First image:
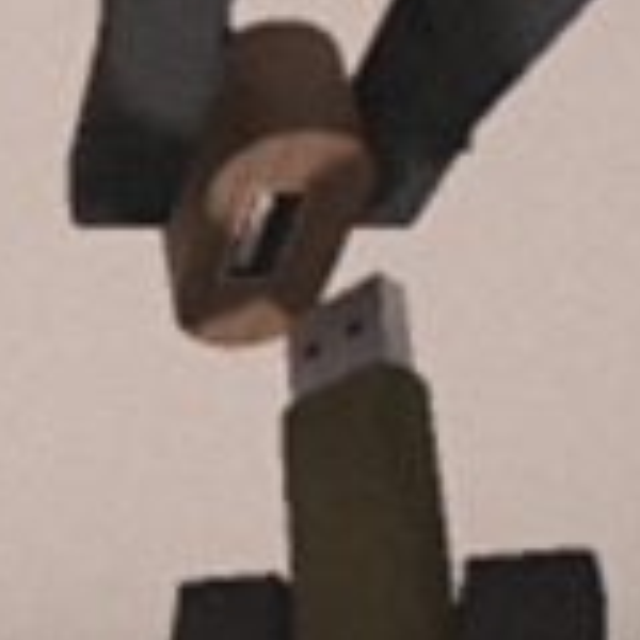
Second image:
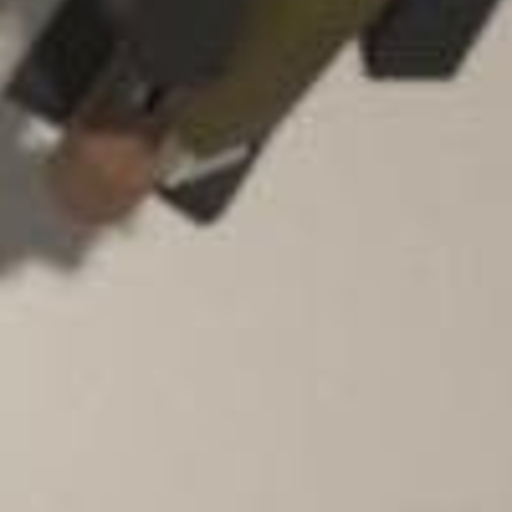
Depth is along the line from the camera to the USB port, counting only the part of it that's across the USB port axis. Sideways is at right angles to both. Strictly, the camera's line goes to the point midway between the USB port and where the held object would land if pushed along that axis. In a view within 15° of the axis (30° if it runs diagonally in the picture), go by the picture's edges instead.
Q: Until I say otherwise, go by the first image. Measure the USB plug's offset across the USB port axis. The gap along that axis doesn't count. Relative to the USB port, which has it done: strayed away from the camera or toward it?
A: away

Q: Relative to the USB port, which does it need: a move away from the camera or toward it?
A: toward

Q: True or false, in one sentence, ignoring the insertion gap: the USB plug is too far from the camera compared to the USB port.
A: True, it is too far from the camera.

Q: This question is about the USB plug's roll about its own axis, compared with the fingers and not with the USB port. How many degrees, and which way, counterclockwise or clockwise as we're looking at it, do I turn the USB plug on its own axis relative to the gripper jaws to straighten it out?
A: 23 degrees clockwise

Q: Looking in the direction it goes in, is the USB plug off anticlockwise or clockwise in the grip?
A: anticlockwise

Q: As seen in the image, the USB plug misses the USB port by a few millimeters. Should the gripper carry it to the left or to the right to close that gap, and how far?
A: To the left, 6 mm

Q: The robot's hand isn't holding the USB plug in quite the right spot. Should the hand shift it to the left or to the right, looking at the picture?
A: It should shift it to the left.

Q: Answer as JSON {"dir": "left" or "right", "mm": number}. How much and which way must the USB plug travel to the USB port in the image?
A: {"dir": "left", "mm": 6}

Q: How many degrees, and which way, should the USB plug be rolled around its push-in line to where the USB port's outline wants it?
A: 35° counterclockwise.

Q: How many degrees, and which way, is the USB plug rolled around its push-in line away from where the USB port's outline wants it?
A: 35° clockwise.

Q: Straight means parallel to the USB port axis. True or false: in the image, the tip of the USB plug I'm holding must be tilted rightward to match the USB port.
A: False

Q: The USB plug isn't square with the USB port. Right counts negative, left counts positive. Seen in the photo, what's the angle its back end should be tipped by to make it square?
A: -6°
